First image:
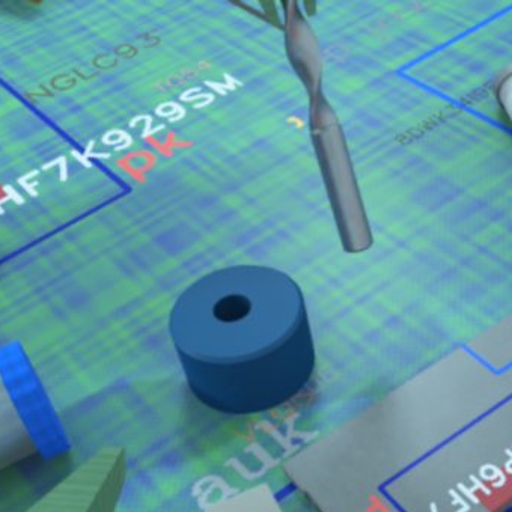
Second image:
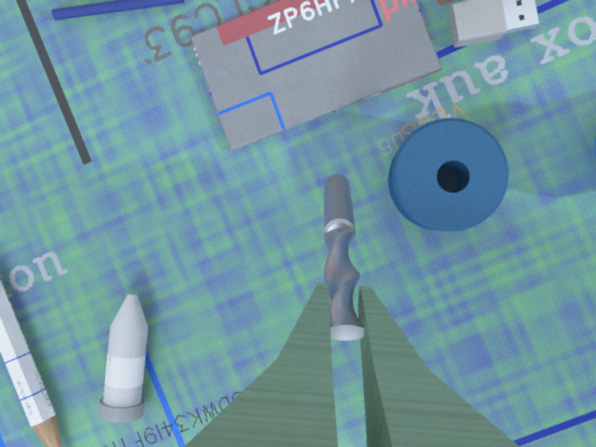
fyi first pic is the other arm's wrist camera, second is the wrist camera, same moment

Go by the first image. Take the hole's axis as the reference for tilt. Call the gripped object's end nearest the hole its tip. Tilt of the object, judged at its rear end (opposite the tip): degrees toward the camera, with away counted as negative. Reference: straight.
-26°

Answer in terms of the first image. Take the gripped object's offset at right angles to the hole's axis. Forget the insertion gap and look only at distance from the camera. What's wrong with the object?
Too far from the camera.

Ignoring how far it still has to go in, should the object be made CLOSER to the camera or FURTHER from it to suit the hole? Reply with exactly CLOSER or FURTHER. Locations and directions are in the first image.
CLOSER

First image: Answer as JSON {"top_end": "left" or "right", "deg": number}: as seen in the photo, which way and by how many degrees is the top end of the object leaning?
{"top_end": "left", "deg": 5}
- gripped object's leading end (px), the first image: [359, 248]
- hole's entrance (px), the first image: [231, 308]
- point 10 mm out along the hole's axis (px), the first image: [224, 282]
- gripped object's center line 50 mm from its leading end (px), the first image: [308, 69]
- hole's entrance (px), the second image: [453, 176]
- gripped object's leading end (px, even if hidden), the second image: [336, 185]
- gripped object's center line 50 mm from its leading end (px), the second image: [341, 262]
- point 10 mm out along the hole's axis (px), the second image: [459, 173]
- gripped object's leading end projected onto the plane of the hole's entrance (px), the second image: [337, 186]
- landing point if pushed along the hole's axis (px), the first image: [361, 263]

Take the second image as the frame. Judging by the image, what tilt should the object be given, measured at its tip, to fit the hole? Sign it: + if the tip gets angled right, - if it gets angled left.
3°

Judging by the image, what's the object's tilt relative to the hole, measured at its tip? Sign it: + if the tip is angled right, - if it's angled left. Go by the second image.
-3°
